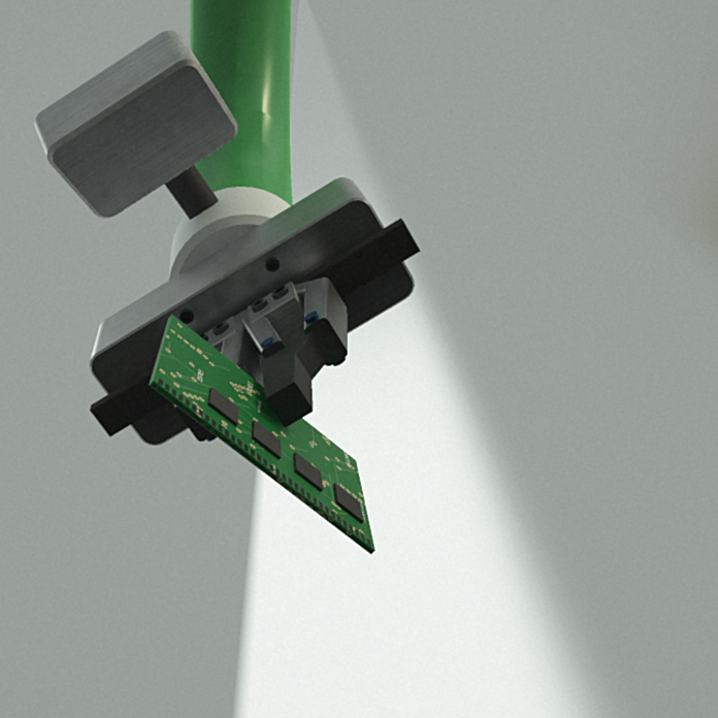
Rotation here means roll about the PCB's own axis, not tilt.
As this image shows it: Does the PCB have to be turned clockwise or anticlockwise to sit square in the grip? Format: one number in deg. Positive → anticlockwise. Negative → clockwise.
-18
